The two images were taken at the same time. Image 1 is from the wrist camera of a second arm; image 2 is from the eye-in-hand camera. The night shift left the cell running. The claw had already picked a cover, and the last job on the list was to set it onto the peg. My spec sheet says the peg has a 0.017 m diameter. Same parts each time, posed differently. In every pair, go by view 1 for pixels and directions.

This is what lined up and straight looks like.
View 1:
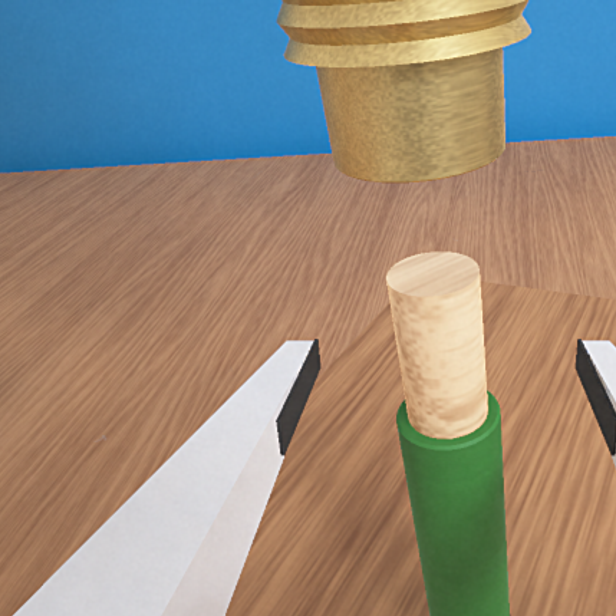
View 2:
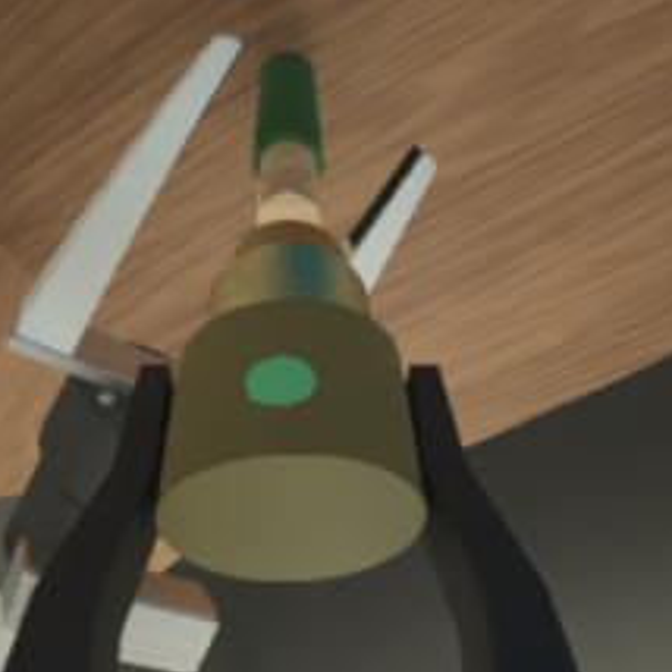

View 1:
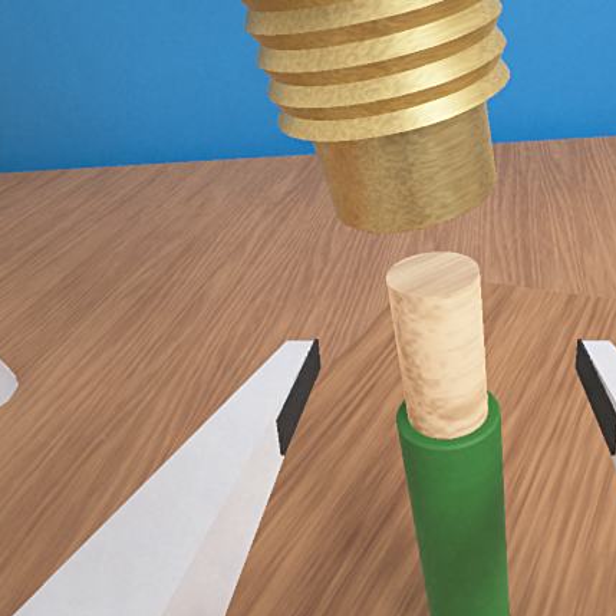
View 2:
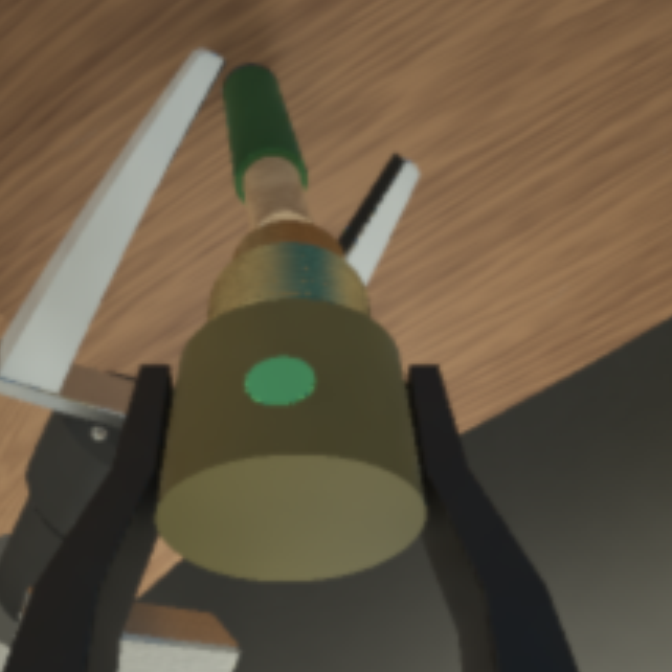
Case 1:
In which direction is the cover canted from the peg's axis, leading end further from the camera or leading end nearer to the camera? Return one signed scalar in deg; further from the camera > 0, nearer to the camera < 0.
3
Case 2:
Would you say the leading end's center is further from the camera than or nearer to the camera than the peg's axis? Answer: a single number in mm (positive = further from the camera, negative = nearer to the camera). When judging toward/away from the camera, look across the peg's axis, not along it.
1
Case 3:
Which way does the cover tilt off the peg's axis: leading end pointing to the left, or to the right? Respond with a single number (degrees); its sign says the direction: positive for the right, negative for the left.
6
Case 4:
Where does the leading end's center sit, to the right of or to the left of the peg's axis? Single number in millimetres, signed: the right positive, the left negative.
-1
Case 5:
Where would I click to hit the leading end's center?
(415, 192)
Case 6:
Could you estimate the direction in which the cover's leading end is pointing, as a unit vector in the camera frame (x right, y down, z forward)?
[0.18, 0.77, 0.61]
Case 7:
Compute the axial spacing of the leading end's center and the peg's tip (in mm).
15 mm
